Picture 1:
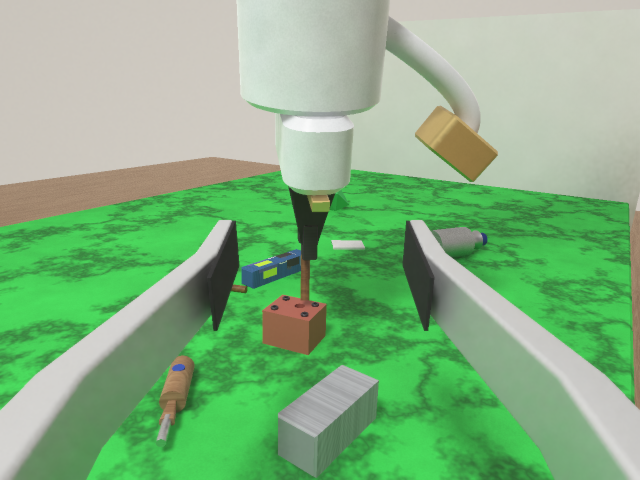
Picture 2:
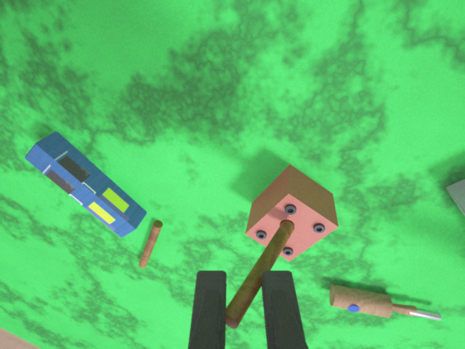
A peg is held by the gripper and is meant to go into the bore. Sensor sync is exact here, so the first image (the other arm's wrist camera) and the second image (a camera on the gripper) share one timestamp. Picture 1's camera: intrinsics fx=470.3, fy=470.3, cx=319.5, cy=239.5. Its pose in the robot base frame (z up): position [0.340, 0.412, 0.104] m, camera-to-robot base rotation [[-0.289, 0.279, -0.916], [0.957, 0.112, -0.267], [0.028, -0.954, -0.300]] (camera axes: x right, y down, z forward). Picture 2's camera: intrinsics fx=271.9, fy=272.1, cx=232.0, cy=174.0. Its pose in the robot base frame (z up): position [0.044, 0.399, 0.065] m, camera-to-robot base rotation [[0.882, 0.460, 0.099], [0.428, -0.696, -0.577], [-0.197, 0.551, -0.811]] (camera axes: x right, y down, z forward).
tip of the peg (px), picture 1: [305, 300]
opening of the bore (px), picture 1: [299, 305]
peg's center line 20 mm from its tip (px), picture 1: [305, 268]
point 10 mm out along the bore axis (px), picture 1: [299, 291]
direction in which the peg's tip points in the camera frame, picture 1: [-0.01, 1.00, -0.04]
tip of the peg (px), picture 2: [288, 226]
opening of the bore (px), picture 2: [286, 225]
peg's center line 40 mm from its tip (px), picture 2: [240, 302]
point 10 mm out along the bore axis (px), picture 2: [286, 242]
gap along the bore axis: 3.8 mm
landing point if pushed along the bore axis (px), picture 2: [288, 219]
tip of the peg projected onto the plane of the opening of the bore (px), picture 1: [304, 305]
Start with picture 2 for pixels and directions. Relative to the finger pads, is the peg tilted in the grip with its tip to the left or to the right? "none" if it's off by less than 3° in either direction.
right
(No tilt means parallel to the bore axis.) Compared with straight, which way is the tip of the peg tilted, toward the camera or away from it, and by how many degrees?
Away from the camera, 4°
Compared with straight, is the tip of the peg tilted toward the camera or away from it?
The tip is tilted 4° away from the camera.
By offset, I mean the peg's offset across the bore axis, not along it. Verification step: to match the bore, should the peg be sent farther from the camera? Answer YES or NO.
YES
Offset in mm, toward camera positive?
3.2 mm
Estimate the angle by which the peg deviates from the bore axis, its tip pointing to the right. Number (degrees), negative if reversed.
19
